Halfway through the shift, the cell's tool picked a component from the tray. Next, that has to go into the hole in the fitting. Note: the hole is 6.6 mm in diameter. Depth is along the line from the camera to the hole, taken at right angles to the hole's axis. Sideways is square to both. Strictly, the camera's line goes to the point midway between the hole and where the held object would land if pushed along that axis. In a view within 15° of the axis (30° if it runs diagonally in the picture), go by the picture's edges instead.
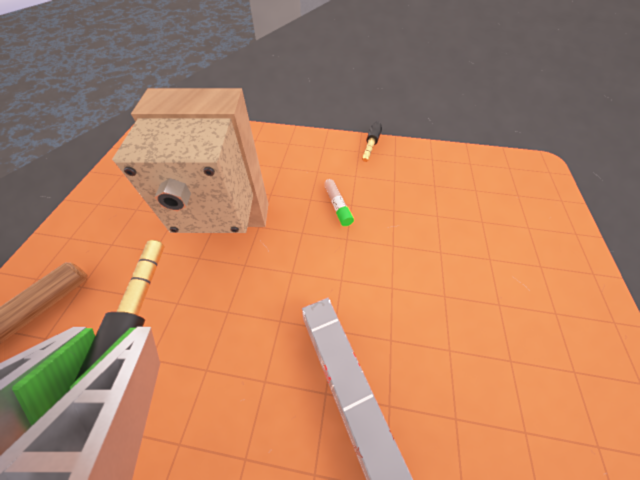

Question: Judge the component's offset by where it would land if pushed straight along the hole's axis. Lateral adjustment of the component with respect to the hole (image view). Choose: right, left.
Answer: Left

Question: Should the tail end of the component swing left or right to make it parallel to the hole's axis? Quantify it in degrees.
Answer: Right, 1 degree

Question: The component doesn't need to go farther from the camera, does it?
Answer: Yes, it does.

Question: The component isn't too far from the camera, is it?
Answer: No, it isn't.
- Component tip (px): (156, 243)
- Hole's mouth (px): (170, 202)
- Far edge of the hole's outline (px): (169, 205)
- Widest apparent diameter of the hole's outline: 16 px
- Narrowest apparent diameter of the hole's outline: 8 px
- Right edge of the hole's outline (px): (178, 204)
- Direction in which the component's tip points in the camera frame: [0.01, -0.83, 0.56]
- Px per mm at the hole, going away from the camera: 1.2
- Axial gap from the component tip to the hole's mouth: 0.028 m
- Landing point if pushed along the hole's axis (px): (176, 192)
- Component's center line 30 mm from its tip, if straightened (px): (126, 317)
